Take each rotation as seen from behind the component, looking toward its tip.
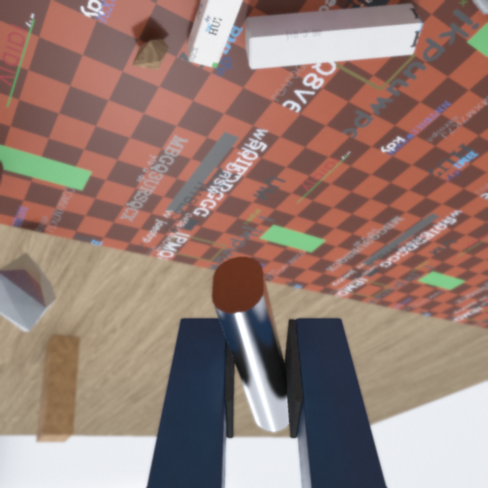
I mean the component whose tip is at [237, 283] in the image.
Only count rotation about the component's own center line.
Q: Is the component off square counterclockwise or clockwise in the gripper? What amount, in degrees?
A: counterclockwise, 0.4 degrees
